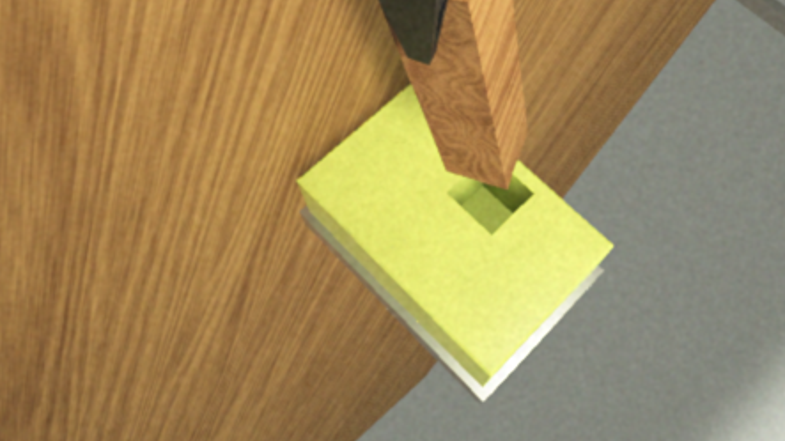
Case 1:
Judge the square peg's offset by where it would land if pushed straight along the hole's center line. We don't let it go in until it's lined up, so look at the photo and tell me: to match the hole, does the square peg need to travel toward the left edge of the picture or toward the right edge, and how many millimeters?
Toward the right edge, 3.8 mm
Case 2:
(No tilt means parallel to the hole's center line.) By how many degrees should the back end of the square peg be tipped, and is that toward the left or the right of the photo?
10°, toward the right.
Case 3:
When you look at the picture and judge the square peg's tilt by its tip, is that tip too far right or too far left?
The tip is too far right.
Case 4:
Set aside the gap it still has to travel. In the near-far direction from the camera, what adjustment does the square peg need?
Move it farther from the camera.
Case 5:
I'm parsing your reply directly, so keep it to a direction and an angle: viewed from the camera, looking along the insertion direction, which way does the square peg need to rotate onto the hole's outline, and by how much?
clockwise 24°
